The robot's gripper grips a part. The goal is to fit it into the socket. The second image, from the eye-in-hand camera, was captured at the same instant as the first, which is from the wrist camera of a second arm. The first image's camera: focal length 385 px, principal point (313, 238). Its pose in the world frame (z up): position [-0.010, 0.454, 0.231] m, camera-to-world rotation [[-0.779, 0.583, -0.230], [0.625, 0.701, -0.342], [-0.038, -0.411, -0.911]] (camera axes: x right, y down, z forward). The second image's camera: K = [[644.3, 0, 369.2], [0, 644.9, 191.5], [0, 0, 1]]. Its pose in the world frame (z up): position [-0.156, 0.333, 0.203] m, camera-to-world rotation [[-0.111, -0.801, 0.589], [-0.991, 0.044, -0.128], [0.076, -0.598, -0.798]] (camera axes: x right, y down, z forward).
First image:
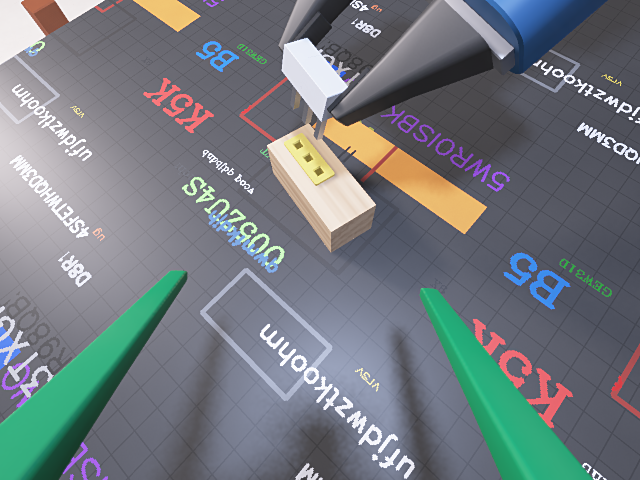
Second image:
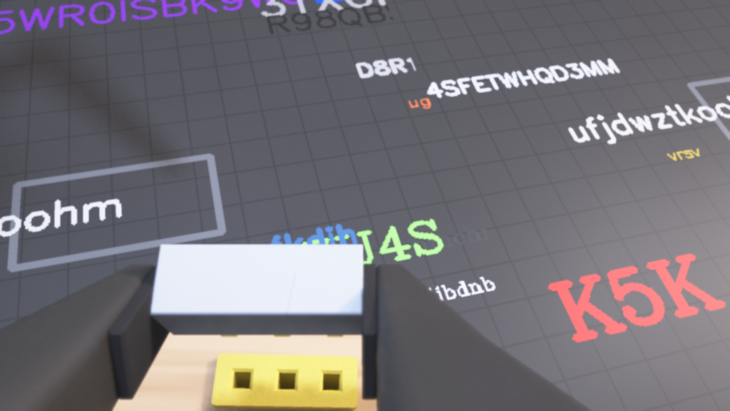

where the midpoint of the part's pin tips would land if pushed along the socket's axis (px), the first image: (309, 157)
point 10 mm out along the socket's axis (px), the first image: (307, 147)
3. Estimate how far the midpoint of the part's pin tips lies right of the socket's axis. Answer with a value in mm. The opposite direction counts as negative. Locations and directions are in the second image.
0
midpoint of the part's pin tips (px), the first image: (306, 121)
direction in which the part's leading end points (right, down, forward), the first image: [-0.16, 0.44, 0.89]
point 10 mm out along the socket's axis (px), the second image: (285, 365)
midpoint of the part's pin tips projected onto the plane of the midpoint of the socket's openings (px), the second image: (286, 381)
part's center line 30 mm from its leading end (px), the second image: (263, 288)
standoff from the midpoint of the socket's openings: 33 mm
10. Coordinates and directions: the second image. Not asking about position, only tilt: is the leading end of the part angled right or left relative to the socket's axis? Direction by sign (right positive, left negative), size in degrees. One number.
6
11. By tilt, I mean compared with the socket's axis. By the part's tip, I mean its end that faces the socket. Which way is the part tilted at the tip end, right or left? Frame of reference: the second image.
Right
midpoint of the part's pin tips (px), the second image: (283, 329)
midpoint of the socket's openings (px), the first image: (308, 157)
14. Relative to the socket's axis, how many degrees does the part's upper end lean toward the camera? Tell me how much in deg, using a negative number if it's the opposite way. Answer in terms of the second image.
10
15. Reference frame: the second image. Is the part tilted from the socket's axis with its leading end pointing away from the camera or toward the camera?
away
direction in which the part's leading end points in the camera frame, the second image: [0.00, 0.44, 0.90]
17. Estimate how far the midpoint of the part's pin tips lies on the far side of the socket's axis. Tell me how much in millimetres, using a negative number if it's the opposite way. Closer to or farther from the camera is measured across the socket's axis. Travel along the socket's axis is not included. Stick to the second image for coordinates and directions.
0
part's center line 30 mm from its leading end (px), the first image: (314, 76)
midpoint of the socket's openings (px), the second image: (286, 380)
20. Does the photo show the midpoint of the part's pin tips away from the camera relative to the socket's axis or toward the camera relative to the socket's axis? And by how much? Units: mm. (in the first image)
0 mm
